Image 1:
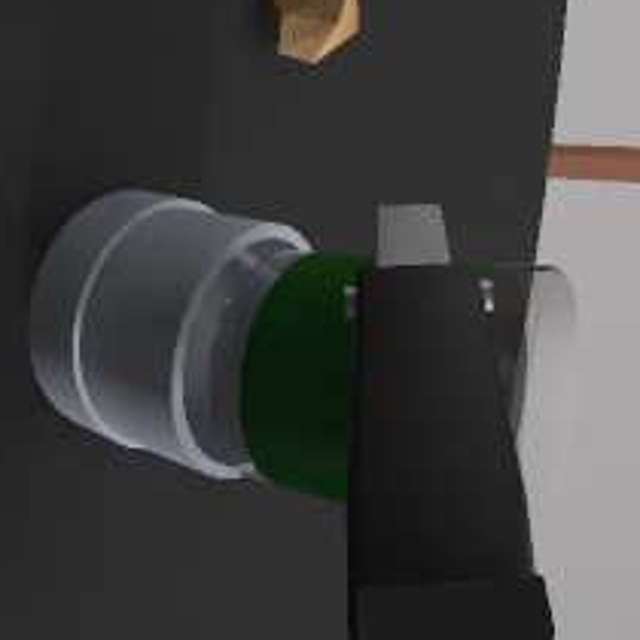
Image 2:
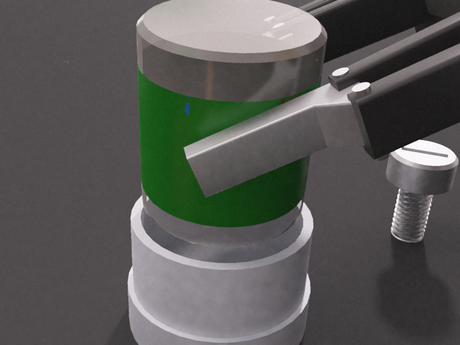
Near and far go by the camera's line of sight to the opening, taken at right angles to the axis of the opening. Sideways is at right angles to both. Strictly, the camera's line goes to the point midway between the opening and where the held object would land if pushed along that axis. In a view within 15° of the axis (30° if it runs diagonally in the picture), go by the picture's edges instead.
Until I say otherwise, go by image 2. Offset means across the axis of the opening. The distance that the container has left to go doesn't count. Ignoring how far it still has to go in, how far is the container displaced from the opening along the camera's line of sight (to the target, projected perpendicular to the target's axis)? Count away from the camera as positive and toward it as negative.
+2 mm
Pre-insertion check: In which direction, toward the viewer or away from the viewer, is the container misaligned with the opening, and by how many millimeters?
Away from the viewer, 2 mm
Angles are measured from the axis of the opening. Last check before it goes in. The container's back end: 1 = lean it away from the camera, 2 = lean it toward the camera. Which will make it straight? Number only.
1
